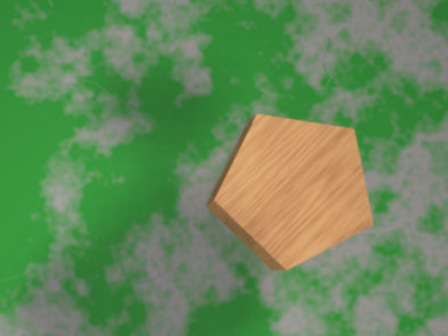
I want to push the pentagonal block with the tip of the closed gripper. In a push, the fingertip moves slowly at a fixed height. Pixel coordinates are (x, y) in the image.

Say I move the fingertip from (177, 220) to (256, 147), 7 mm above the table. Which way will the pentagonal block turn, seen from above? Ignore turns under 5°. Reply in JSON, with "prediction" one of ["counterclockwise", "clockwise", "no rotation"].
{"prediction": "clockwise"}
